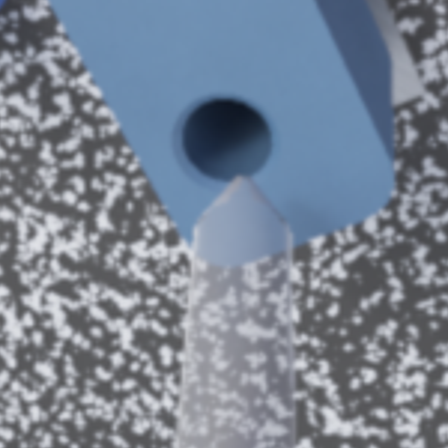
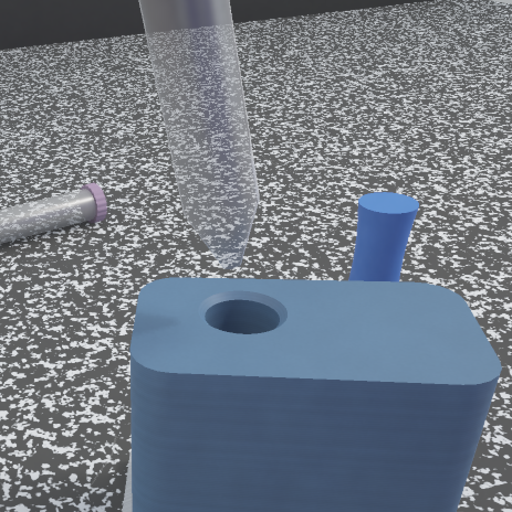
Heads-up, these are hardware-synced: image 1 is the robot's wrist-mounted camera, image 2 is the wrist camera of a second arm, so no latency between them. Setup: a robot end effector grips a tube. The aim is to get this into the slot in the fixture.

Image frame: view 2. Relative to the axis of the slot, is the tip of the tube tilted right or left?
Right
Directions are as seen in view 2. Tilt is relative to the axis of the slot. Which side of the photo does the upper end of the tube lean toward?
The left.
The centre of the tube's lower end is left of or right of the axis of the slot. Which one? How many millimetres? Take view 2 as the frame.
3 mm left
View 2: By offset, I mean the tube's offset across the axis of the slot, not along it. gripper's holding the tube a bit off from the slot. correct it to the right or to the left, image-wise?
to the right
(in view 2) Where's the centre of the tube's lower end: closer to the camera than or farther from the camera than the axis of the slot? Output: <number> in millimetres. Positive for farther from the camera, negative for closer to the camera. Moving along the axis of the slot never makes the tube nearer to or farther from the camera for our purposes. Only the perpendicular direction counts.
-4
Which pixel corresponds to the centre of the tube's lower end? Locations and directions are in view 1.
(243, 184)
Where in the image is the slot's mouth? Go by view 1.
(225, 144)
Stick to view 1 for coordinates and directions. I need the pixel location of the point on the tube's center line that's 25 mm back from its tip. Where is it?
(241, 274)
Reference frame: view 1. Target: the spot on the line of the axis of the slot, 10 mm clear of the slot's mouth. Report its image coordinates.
(219, 165)
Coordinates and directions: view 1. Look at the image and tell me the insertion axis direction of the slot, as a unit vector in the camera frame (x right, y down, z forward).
[0.07, -0.40, 0.92]
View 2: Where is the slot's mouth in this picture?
(242, 311)
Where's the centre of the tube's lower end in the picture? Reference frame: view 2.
(231, 265)
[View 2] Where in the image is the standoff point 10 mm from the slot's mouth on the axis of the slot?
(245, 275)
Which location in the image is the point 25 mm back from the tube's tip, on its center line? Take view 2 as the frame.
(213, 164)
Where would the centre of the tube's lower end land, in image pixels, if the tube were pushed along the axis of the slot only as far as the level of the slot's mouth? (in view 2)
(228, 319)
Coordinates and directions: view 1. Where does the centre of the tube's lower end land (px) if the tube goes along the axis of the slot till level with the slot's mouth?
(252, 151)
